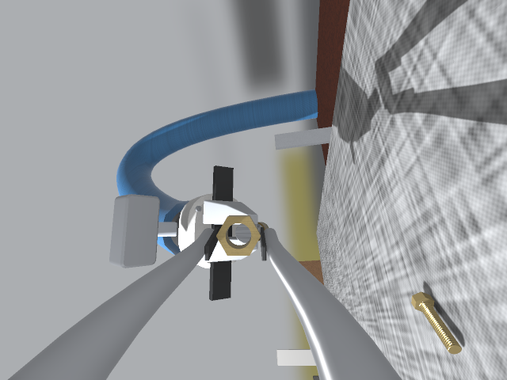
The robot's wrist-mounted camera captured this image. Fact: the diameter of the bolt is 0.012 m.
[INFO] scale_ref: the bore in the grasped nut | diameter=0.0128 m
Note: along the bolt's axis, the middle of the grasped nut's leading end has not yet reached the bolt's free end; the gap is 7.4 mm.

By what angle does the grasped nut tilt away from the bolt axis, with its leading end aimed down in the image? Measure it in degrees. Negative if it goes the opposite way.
-6

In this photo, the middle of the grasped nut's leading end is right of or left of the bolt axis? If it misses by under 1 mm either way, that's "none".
Left

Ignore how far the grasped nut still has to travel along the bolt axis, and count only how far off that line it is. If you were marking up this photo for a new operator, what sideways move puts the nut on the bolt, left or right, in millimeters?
Right, 1.5 mm

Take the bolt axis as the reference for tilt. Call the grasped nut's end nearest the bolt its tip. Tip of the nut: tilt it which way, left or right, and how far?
9° to the right

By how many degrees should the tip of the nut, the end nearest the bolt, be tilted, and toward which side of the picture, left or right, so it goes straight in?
9° to the right

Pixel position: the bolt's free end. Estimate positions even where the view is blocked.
(245, 232)

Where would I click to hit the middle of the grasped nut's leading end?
(239, 233)

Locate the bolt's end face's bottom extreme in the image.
(245, 243)

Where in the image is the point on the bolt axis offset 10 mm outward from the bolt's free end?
(241, 233)

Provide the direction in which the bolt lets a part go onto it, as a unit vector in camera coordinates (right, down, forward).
[0.16, 0.14, 0.98]

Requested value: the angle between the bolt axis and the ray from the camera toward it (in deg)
11°

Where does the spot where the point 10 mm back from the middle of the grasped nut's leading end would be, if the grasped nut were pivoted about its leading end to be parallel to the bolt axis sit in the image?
(235, 233)
